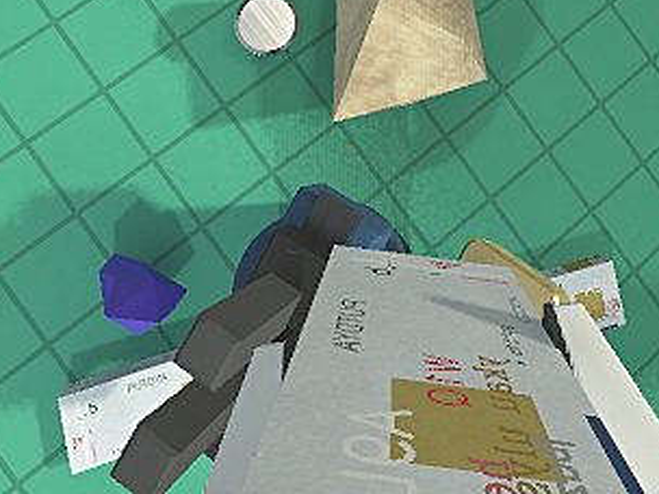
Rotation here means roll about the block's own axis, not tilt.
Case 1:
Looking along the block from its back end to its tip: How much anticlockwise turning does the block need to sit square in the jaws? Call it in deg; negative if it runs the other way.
14

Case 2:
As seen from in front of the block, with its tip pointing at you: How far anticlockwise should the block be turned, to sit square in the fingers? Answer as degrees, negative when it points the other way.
-14

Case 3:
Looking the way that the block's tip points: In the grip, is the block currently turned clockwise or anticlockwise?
clockwise

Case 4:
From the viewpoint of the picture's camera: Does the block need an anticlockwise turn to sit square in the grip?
yes
